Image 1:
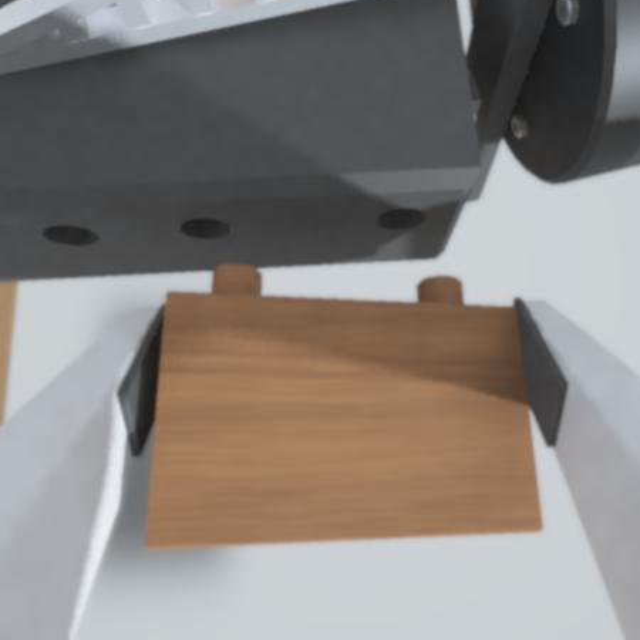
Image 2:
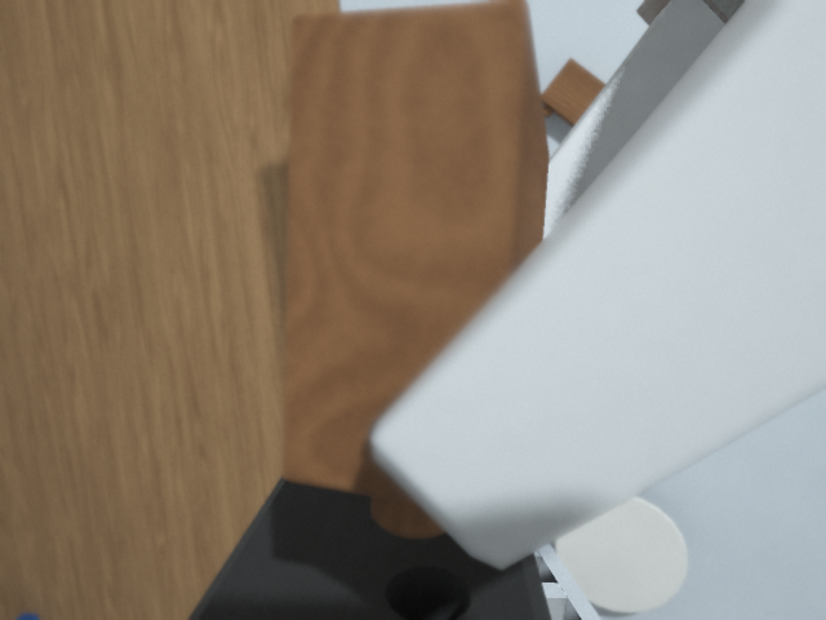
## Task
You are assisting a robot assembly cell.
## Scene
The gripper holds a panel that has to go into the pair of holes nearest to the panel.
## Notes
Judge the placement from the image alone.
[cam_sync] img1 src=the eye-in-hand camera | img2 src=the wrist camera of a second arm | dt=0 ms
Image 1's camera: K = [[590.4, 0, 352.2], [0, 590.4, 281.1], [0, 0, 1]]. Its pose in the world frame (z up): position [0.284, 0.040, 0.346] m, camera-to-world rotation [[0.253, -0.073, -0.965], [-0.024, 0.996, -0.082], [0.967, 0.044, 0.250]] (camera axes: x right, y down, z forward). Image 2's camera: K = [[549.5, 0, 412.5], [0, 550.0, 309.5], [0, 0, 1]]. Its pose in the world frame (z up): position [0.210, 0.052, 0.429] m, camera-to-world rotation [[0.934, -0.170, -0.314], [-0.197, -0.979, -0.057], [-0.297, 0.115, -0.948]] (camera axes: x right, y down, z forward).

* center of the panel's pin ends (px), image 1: [342, 276]
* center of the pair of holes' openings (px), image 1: [304, 224]
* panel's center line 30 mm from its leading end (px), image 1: [345, 471]
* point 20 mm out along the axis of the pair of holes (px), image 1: [308, 339]
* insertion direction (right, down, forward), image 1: [-0.06, -0.95, 0.31]
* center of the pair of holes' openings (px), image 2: [432, 509]
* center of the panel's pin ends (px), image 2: [451, 452]
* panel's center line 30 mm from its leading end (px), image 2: [466, 190]
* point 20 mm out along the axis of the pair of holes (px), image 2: [439, 359]
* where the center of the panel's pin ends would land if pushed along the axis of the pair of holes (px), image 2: [447, 535]
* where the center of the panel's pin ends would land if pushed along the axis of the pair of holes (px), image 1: [338, 217]
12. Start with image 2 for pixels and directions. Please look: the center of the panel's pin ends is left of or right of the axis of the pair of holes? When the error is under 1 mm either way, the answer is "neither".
right
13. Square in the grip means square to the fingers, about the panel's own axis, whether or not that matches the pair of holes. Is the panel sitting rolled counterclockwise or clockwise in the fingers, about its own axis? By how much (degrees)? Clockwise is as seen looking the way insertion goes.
clockwise, 12°
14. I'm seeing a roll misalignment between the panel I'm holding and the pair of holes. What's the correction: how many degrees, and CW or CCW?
12° CCW
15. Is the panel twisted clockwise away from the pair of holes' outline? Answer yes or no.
Yes
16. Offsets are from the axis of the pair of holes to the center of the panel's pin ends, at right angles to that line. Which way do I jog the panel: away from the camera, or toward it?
away
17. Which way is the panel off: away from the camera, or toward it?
toward
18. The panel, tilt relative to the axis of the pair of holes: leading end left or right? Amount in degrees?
left, 1°
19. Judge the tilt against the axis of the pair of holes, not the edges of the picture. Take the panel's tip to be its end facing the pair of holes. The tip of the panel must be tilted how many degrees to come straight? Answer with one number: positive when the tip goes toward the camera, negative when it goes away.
-2°
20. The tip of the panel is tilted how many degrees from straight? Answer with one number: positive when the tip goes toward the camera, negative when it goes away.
+2°
